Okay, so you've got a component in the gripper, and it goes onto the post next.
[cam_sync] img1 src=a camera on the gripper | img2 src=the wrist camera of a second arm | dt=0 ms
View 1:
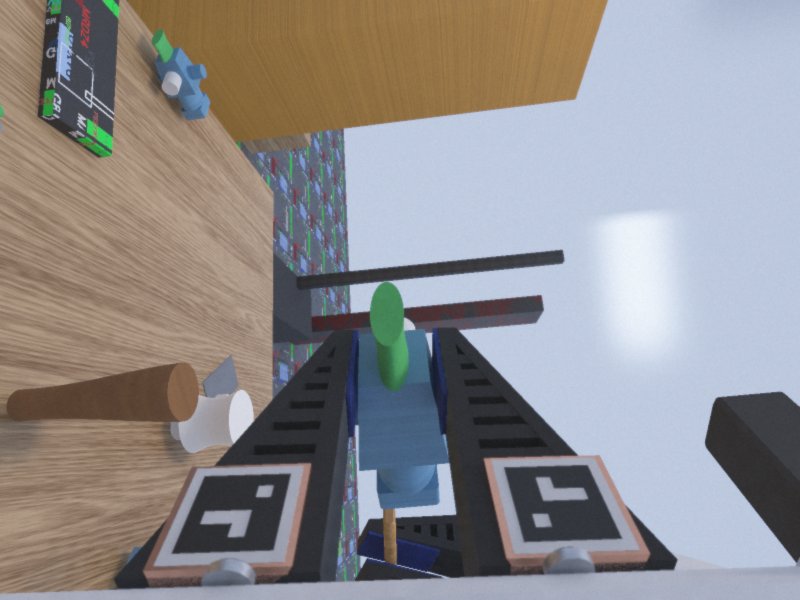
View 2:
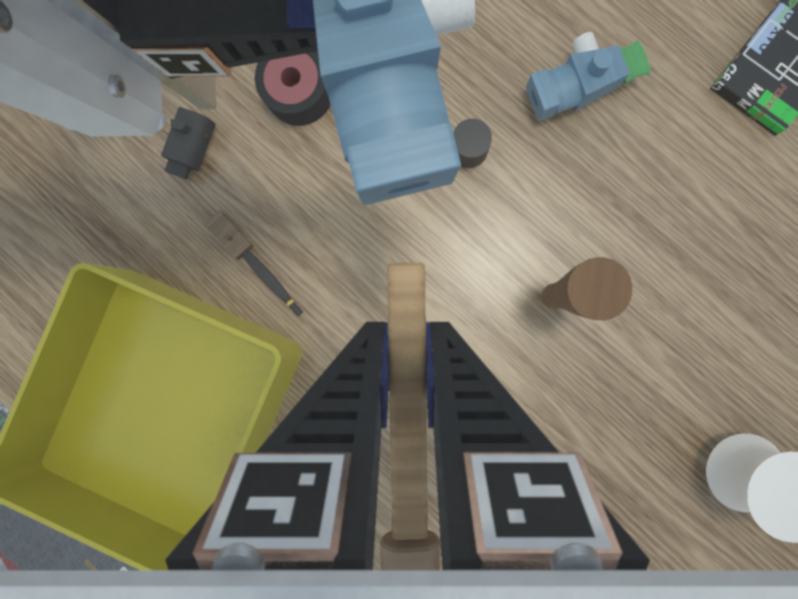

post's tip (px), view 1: [389, 513]
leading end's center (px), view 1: [408, 472]
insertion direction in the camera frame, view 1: [0.01, 0.89, 0.46]
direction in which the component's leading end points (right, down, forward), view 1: [0.07, 0.76, 0.65]
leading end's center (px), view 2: [408, 187]
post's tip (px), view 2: [406, 262]
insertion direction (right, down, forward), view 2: [0.01, 1.00, 0.09]
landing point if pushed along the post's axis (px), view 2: [409, 263]
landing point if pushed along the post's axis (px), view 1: [408, 510]
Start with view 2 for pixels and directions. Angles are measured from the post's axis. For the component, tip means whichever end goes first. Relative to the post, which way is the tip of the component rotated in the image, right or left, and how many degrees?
Right, 13 degrees
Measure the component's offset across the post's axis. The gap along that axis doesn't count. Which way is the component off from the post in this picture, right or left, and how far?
Right, 1 mm
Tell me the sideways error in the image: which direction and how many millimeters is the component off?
Right, 1 mm
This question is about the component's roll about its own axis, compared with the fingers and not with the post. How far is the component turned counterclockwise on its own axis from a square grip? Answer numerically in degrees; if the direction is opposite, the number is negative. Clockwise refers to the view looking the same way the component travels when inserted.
1
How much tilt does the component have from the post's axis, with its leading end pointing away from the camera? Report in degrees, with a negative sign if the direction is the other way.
-4
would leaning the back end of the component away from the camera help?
no
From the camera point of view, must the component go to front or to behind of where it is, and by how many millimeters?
To behind, 5 mm
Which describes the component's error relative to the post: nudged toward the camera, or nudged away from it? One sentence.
It's nudged toward the camera.
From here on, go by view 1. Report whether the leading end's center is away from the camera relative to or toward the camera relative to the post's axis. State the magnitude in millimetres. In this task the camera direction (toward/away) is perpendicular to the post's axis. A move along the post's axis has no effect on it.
away, 1 mm
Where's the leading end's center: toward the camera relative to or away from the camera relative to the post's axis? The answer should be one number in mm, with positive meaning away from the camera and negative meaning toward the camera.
1
